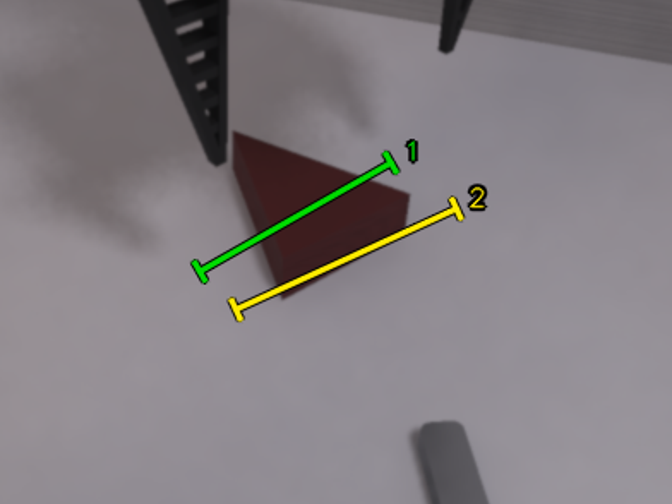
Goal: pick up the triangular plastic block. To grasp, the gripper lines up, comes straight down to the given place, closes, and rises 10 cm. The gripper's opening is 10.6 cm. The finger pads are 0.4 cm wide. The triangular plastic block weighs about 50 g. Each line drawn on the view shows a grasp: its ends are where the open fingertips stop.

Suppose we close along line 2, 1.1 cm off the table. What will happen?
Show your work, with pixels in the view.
Open fingertips: [235, 309] and [456, 208]
Way in: clear.
Between the pads: nothing. They close 0.2 cm to the side of it.
Answer: The fingers miss it, and close on air.
